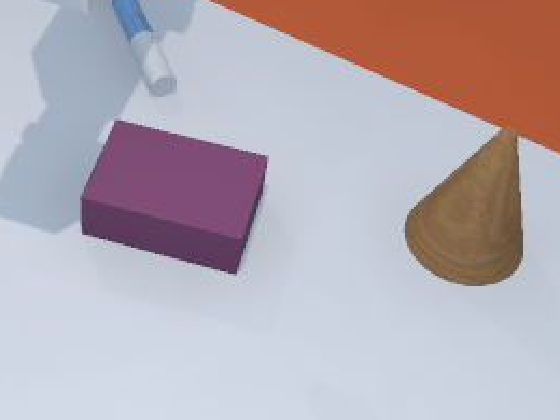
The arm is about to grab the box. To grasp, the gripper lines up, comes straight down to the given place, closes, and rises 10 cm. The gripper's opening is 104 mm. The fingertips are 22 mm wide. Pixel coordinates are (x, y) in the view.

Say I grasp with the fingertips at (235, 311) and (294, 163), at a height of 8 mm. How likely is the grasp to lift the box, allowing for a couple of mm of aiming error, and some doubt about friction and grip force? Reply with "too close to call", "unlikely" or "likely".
too close to call
